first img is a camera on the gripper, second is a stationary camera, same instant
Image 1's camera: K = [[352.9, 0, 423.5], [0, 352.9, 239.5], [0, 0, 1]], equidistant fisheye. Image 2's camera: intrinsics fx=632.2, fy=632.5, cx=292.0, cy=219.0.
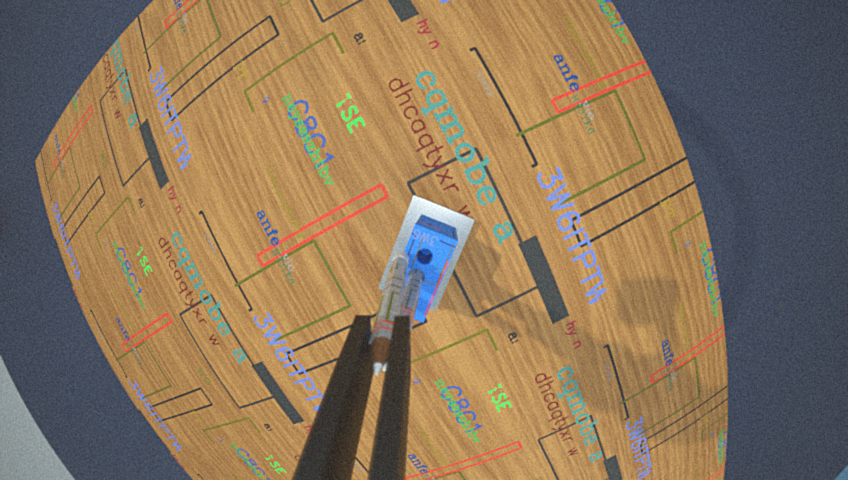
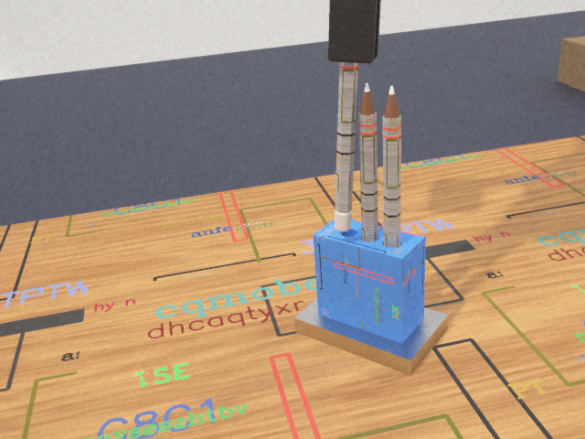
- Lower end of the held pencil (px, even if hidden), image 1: (400, 258)
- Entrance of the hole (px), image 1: (424, 256)
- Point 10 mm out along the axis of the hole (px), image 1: (423, 260)
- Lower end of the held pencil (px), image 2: (342, 229)
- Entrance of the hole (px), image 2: (348, 232)
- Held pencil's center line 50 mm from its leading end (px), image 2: (346, 135)
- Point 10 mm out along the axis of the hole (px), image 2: (348, 215)
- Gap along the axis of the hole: 8 mm
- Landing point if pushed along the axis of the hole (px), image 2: (343, 243)
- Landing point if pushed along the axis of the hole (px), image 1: (402, 254)

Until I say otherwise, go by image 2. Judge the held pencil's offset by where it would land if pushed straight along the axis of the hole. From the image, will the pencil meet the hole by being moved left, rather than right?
No

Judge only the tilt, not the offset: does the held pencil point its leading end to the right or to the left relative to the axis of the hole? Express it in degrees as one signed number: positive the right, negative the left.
-4

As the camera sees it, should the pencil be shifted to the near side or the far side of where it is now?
the far side

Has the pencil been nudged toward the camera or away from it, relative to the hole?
Toward it

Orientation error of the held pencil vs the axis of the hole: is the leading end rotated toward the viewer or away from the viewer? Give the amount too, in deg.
Toward, 3°

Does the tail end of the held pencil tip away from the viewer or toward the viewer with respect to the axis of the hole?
Away
